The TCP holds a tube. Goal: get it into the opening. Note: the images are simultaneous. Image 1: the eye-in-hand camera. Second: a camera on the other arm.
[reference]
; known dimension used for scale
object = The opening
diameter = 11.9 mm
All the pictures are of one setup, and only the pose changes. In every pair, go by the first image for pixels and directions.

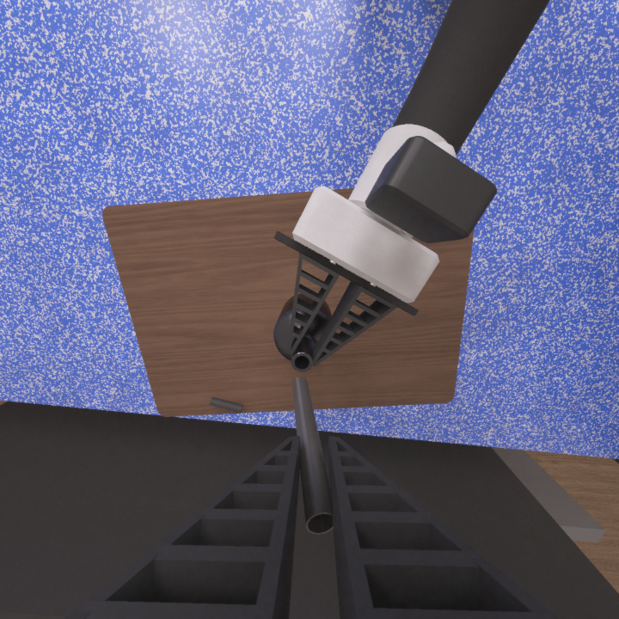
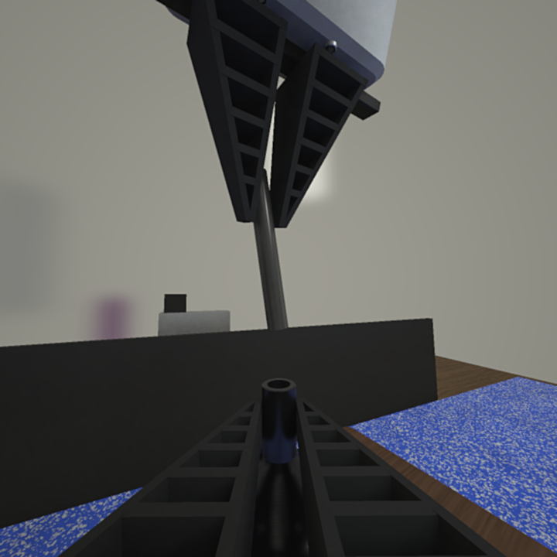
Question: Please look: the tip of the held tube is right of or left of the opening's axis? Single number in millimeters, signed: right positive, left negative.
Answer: 0.1
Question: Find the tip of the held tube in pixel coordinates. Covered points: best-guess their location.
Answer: (299, 383)

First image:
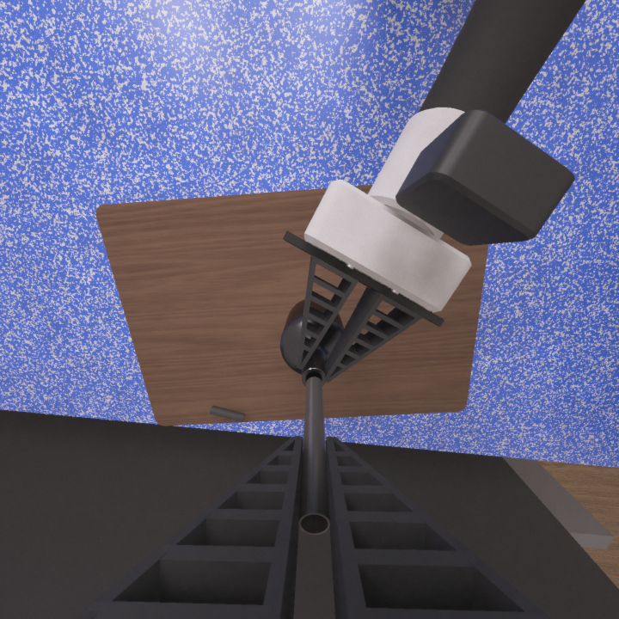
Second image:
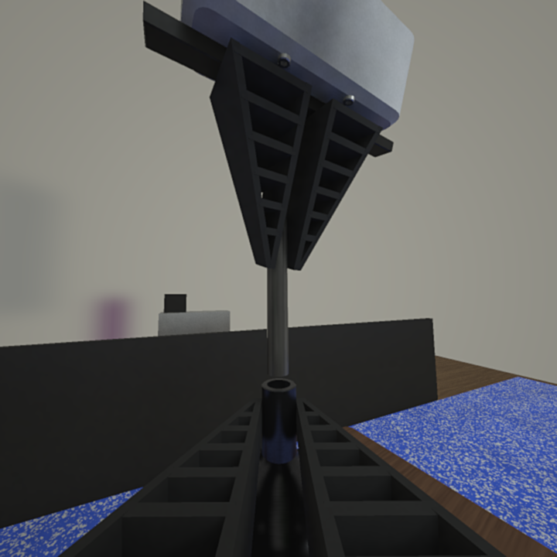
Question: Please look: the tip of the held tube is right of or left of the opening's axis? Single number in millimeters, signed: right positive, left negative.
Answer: 0.2
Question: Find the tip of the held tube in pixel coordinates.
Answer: (314, 383)

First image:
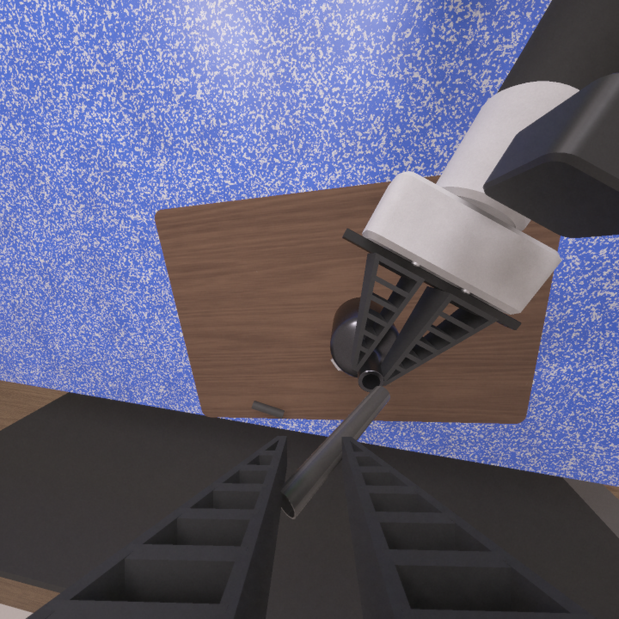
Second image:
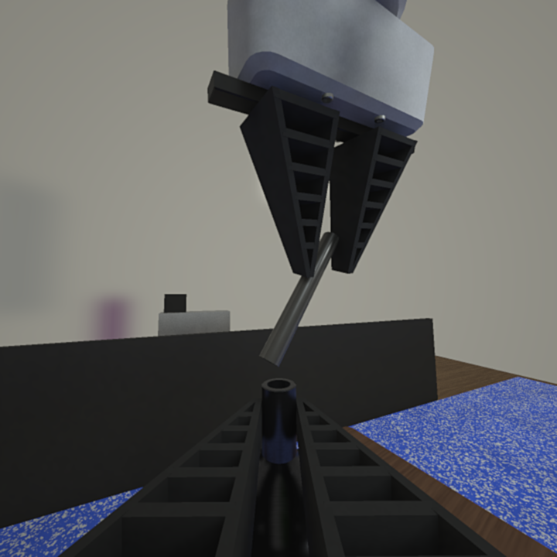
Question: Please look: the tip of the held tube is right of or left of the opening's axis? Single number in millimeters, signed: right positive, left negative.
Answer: 5.1
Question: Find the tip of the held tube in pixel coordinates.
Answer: (381, 393)

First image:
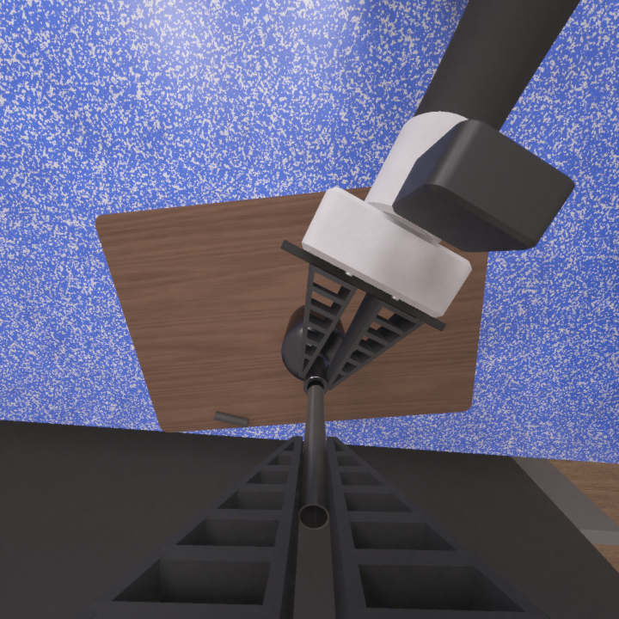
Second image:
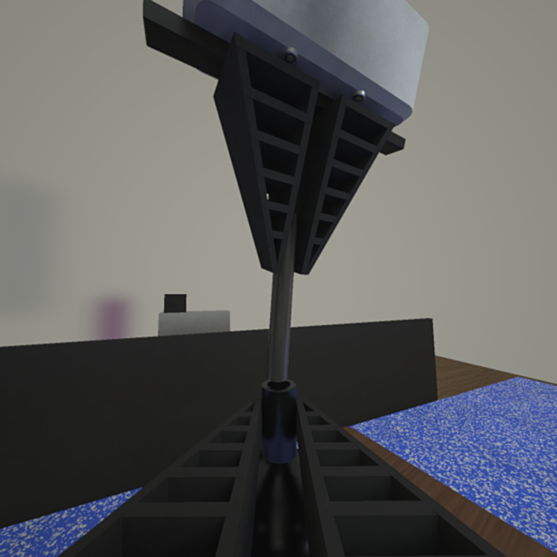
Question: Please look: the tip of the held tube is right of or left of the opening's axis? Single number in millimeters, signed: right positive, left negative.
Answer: 0.2
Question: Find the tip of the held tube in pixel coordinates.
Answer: (315, 392)

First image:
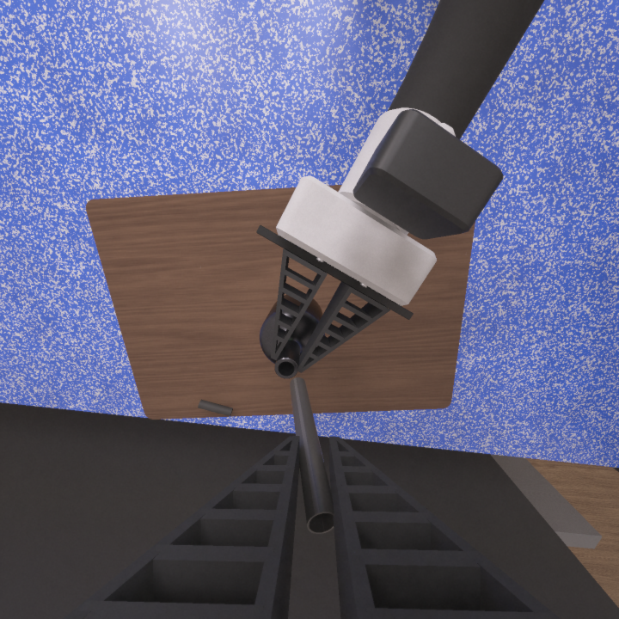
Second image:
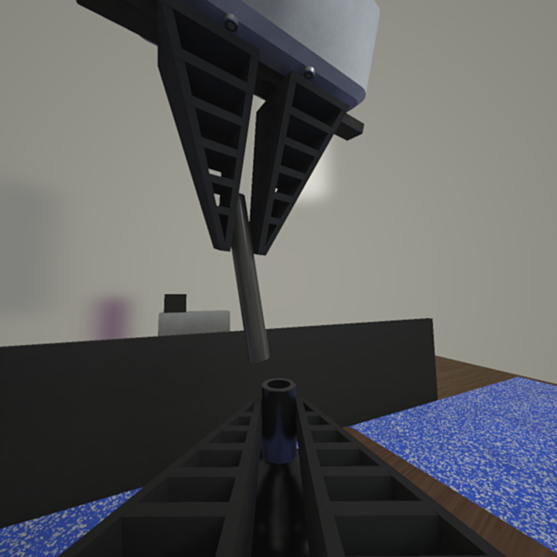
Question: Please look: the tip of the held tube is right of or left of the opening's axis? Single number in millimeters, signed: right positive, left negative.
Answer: 9.6
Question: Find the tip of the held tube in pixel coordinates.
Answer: (297, 384)
